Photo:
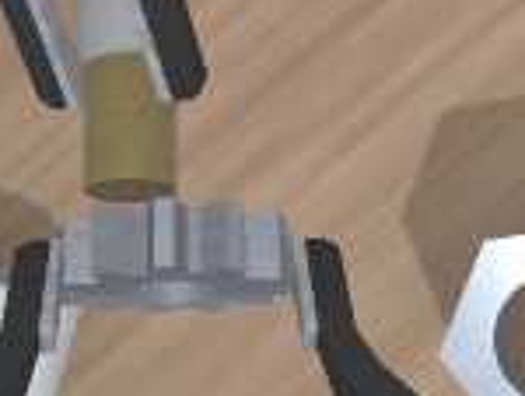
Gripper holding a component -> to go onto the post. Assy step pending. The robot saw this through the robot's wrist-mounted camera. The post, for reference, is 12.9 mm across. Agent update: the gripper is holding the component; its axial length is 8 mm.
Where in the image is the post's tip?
[130, 191]

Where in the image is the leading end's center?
[176, 230]

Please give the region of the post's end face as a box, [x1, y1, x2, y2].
[84, 178, 177, 203]

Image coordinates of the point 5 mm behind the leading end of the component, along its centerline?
[176, 267]

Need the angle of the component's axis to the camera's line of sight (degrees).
75

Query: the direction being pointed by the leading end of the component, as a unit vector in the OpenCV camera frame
[-0.01, -0.98, 0.21]

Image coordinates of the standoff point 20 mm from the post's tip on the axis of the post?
[131, 335]

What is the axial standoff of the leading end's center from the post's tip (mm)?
6.7

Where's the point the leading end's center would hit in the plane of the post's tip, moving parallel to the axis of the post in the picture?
[176, 181]

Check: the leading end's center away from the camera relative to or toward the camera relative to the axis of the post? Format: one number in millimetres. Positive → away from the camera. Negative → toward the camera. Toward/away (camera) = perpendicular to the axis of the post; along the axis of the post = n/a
-5.1

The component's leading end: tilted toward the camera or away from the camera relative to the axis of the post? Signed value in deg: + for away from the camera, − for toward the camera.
1
